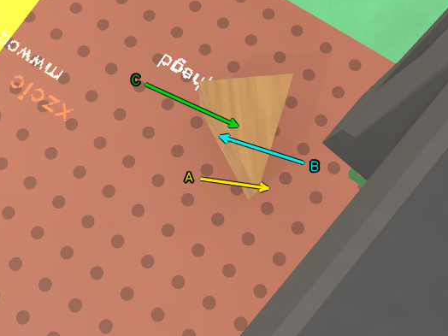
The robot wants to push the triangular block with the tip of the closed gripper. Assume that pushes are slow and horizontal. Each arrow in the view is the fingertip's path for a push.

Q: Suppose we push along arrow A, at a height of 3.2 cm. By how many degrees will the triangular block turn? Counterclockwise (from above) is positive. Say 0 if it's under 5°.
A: 31
